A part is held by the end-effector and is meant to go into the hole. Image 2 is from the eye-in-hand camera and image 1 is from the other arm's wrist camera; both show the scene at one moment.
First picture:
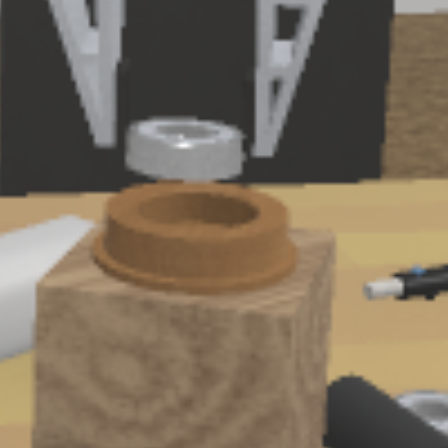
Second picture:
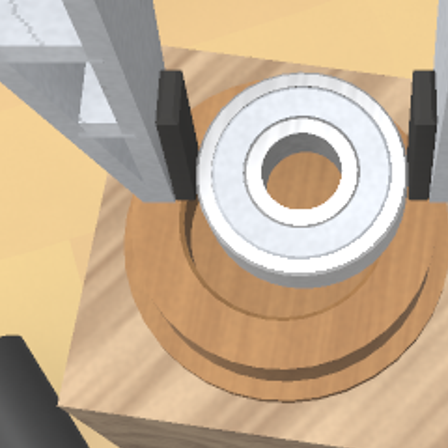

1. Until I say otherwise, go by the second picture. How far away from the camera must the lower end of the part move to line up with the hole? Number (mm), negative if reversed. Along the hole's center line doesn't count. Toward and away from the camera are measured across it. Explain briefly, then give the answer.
The second picture: lower end at (305, 188), hole at (283, 218)
The first picture: lower end at (184, 165), hole at (197, 208)
Let g be the gap along the axis, d the offset away from the second picture's camera, and s the offset to the right in the second picture
s ≈ 2.6 mm
In the second picture it looks 2.5 mm out along the axis: 0.3 g + 0.95 d - 0.03 s = 2.5
In the first picture it looks 7.2 mm out along the axis: 0.95 g - 0.32 d - 0.02 s = 7.2
Solving: g = 7.7 mm, d = 0.3 mm
=> -0.3
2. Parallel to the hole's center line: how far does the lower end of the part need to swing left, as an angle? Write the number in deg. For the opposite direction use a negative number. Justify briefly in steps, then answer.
Lower end at (305, 188)
10 mm back along its center line: (299, 158)
If it were straight, that would be at (301, 153)
The difference has a component of 2.9 px left
At about 11.05 px/mm, that's 2.9 / 11.05 = 0.3 mm
Its rear end leans asin(0.3 / 10) = 2° that way, so its lower end points right
=> 2
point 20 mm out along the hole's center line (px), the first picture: (202, 96)
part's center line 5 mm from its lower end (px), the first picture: (186, 137)
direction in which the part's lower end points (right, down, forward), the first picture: [-0.08, 0.98, 0.18]
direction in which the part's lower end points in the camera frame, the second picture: [0.02, 0.24, 0.97]
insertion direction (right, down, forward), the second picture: [0.00, 0.29, 0.96]
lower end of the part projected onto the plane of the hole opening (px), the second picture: (308, 212)
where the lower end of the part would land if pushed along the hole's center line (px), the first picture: (182, 208)
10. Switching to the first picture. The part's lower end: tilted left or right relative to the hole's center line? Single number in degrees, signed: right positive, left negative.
-1
